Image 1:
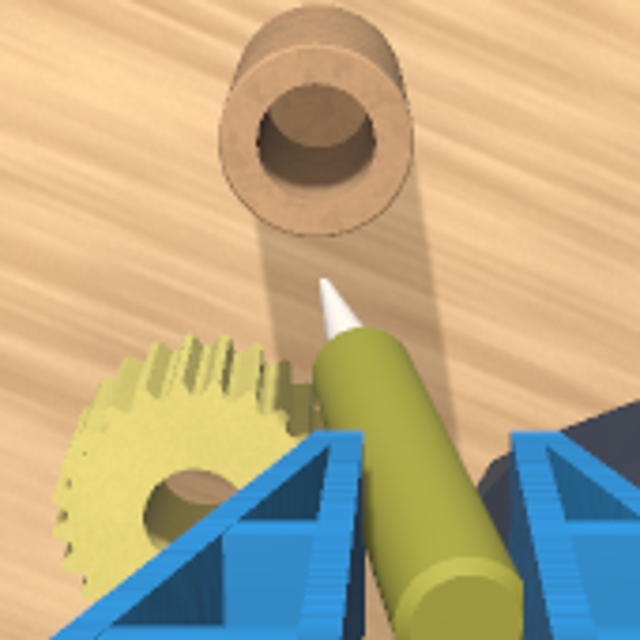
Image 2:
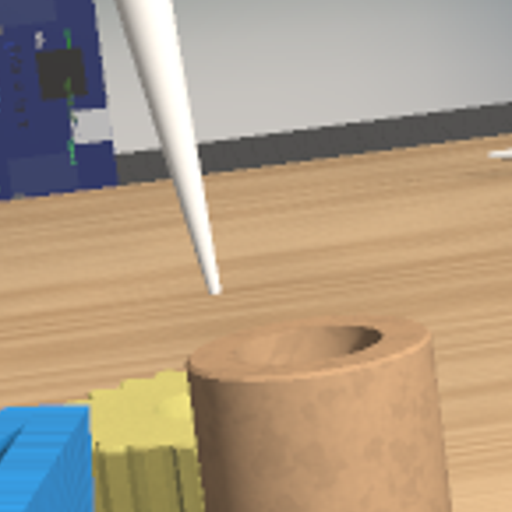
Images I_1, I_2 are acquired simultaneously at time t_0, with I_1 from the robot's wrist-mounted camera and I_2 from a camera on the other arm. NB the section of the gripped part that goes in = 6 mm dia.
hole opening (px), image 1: x=316, y=142
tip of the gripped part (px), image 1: x=324, y=282
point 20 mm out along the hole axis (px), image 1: x=314, y=176
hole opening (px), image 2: x=308, y=344
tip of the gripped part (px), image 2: x=214, y=292
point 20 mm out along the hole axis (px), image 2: x=282, y=135
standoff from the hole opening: 3 mm
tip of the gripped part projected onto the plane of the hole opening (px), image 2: x=218, y=323
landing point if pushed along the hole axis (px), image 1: x=324, y=276
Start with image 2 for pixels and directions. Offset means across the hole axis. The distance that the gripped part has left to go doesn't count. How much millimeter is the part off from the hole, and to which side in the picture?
8 mm to the left
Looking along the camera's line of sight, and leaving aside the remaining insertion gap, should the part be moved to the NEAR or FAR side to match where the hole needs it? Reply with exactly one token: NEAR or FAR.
NEAR
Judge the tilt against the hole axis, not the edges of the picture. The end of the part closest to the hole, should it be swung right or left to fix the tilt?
It should be swung left.
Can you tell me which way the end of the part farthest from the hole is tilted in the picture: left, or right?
Left
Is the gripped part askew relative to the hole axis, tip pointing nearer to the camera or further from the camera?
further
